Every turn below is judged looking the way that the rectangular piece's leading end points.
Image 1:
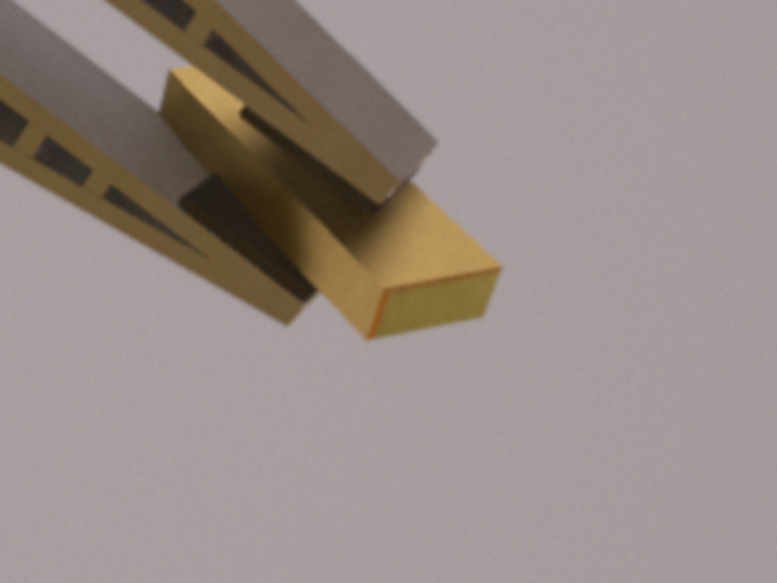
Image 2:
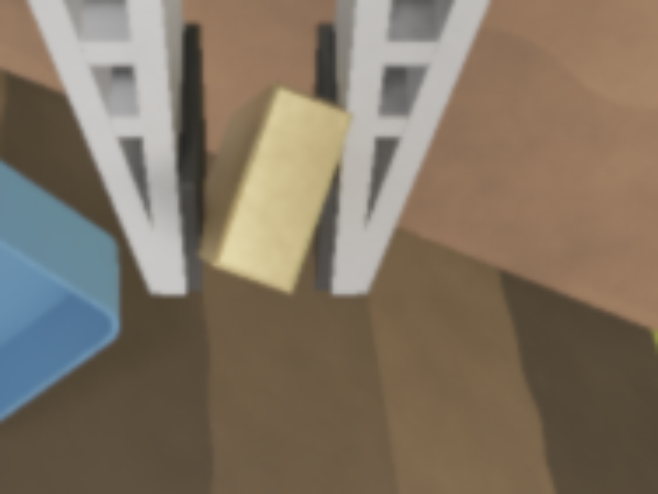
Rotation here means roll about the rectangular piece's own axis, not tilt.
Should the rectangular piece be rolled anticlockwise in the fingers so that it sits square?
Yes
